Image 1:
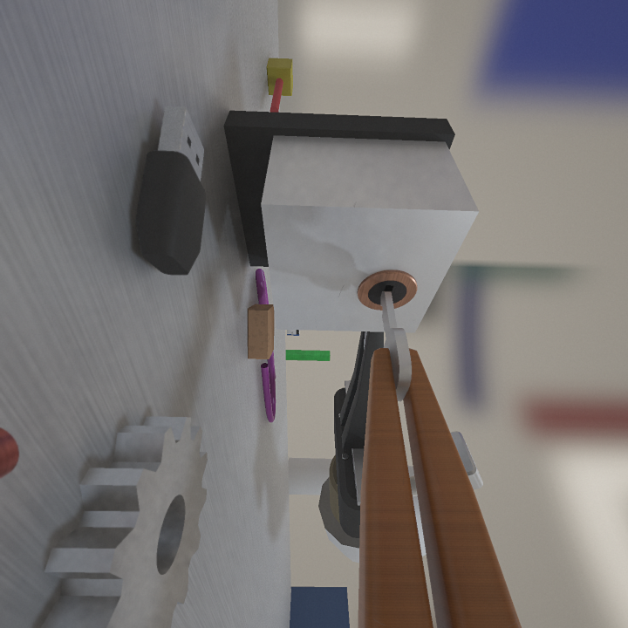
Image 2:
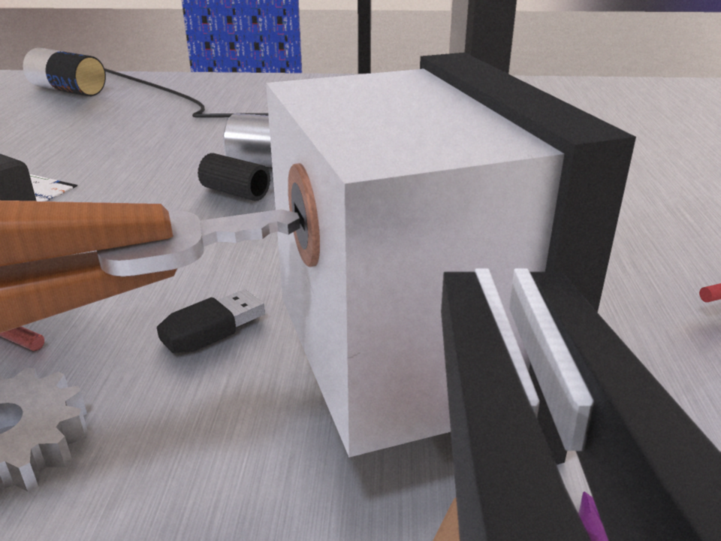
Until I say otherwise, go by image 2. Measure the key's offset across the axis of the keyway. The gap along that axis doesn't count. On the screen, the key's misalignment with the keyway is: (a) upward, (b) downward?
(b) downward
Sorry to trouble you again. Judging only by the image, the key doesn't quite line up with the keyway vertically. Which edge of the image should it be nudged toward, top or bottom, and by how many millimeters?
Top, 1 mm
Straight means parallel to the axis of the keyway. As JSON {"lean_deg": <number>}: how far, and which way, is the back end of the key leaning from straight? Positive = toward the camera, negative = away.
{"lean_deg": -4}
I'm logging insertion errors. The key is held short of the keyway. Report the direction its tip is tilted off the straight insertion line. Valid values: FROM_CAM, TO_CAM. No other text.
TO_CAM
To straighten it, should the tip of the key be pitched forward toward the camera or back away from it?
The tip should be pitched back away from the camera.
